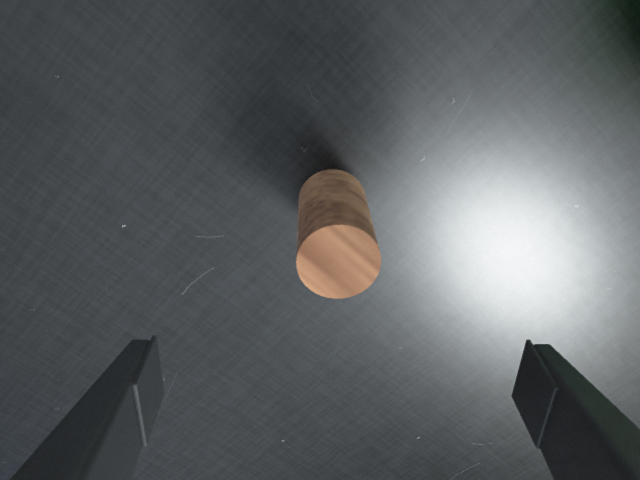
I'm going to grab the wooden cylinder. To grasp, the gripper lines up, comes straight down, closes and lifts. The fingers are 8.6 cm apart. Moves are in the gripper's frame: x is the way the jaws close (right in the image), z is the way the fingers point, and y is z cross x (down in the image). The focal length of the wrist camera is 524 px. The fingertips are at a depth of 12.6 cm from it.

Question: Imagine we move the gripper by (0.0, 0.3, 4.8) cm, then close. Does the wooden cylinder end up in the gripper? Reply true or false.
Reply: false
